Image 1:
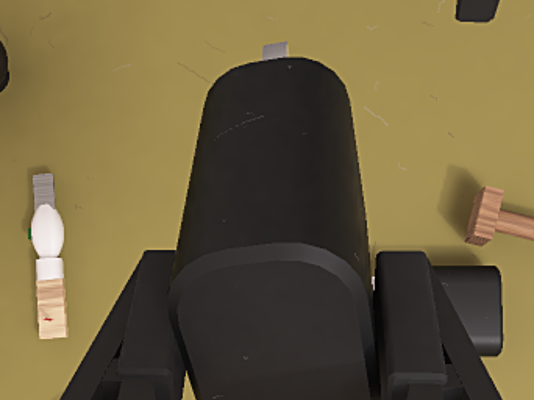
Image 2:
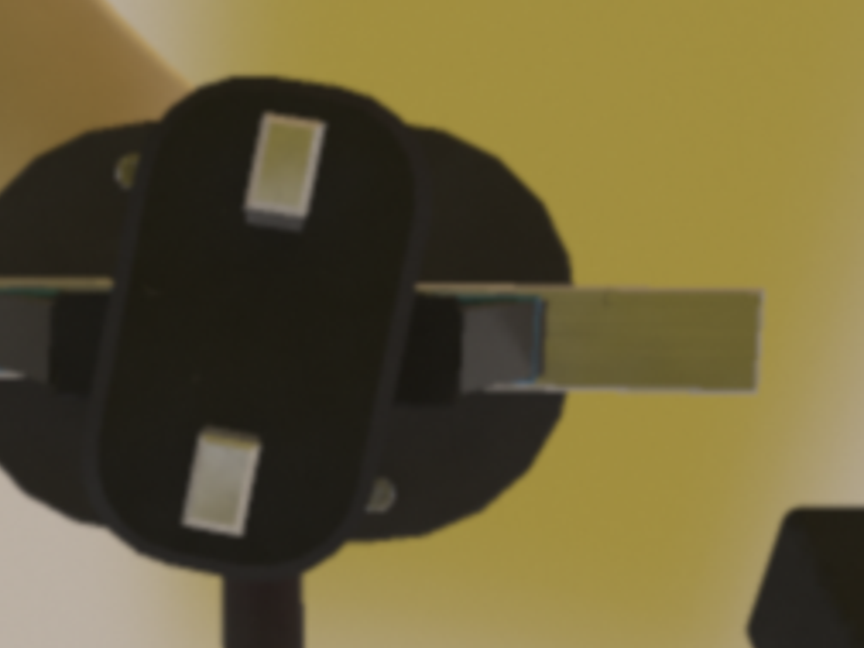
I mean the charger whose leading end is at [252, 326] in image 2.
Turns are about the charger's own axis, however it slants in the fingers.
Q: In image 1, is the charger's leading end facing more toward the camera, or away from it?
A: Away
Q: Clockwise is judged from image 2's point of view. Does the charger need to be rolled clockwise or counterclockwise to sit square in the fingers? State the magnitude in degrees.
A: Counterclockwise, 9°
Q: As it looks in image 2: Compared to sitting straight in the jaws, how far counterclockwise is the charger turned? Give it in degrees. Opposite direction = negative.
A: -9
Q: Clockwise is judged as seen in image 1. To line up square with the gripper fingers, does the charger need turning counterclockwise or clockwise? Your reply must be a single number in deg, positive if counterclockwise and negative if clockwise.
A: -9
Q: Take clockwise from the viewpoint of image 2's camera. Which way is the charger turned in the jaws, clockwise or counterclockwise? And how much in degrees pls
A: Clockwise, 9°
